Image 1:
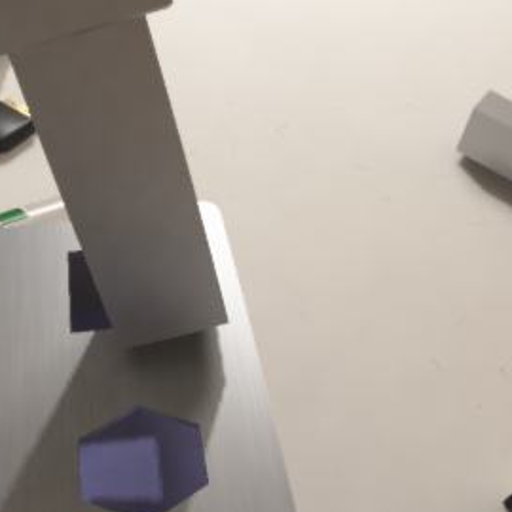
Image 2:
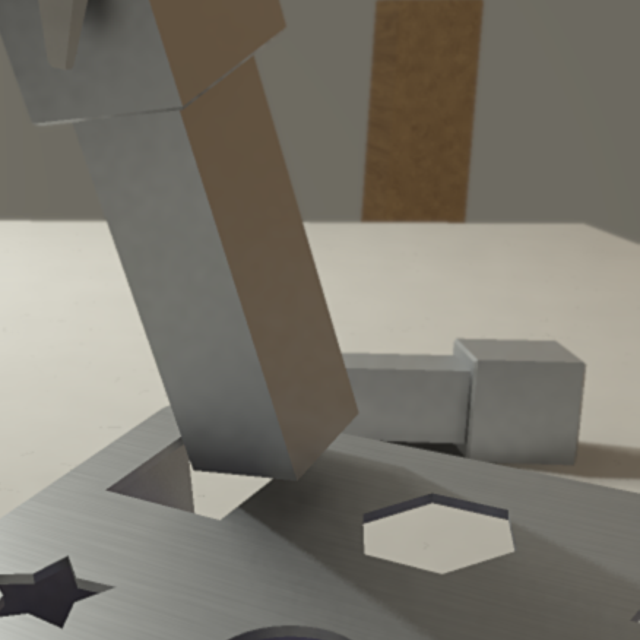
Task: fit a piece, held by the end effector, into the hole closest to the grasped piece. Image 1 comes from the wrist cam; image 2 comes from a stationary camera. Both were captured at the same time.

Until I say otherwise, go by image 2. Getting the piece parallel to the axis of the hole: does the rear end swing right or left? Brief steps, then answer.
Tip at (275, 442)
50 mm back along its center line: (208, 234)
If it were straight, that would be at (257, 220)
The difference has a component of 50.0 px left
At about 5.08 px/mm, that's 50.0 / 5.08 = 9.8 mm
Its rear end leans asin(9.8 / 50) = 11° that way, so its tip points right
So: Right
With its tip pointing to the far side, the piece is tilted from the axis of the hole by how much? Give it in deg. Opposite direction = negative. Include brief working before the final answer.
If it were straight, the piece would be seen about 64° from end-on
It's seen about 61° from end-on
Its rear end leans 64 - 61 = 3° to the near side, so its tip points to the far side
So: +3
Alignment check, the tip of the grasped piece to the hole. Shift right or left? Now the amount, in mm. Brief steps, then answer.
Tip at (275, 442), hole at (200, 475)
Gap along the axis ≈ 5.5 mm
Pushed straight in, it lands at (277, 465)
Its miss has a component of 77.6 px right
Scale that way ≈ 4.74 px/mm
Offset = 77.6 / 4.74 = 16.4 mm
So: Left, 16.4 mm
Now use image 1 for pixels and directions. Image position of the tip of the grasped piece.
(169, 300)
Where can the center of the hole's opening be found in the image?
(123, 284)
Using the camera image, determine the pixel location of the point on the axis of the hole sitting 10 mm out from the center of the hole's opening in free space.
(119, 260)
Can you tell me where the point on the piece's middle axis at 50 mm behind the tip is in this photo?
(118, 142)
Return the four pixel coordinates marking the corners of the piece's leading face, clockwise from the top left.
(116, 279), (211, 254), (229, 322), (121, 349)
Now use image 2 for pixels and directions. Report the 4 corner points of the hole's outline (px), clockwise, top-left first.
(104, 490), (182, 435), (296, 460), (220, 520)
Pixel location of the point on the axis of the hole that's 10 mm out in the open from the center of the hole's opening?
(196, 433)
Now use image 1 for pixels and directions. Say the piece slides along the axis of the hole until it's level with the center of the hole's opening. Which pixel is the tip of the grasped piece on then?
(170, 313)
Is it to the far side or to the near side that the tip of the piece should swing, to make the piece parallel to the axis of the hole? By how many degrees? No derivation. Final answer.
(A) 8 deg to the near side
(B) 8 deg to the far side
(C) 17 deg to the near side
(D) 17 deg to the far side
B
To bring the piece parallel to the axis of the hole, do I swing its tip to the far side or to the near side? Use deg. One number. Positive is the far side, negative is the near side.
+8
